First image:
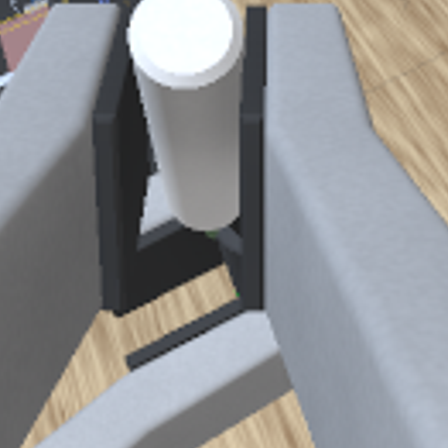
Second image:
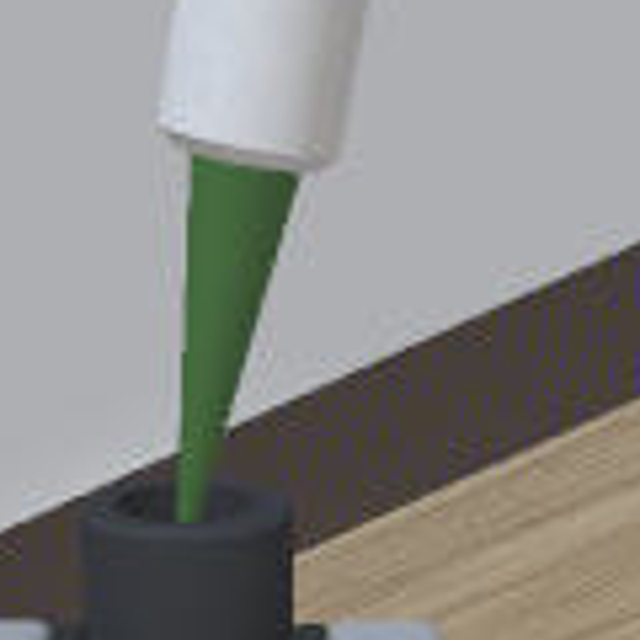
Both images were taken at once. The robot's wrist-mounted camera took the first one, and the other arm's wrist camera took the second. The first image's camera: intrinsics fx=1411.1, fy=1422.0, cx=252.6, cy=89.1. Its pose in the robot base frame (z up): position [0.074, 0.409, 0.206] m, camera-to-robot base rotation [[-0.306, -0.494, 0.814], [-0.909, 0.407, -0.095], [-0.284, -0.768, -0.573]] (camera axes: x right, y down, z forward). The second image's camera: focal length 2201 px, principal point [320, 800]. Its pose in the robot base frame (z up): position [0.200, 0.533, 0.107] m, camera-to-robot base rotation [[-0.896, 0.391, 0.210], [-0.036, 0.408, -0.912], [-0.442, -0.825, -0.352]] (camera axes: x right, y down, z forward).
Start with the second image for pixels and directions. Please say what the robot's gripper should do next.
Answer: Swing the held workpiece's rear end 10° left, pivoting on its tip. Shift the held workpiece 7.5 mm farther from the camera. Then guide it straight in.
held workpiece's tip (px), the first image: [212, 234]
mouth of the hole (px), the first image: [258, 210]
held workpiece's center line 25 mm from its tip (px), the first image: [205, 184]
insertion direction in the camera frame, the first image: [0.11, 0.47, 0.87]
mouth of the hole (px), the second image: [186, 502]
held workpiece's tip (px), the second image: [187, 519]
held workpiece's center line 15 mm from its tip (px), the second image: [227, 274]
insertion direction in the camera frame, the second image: [0.00, 0.92, 0.40]
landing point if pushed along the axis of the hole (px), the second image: [187, 536]
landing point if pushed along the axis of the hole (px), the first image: [213, 237]

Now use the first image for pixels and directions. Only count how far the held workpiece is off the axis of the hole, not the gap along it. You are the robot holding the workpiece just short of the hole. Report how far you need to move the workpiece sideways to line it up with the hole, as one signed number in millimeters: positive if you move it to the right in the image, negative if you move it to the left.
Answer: +7.3 mm

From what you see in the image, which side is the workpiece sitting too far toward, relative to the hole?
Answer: The left

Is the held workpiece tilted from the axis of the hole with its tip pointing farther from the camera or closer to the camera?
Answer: farther
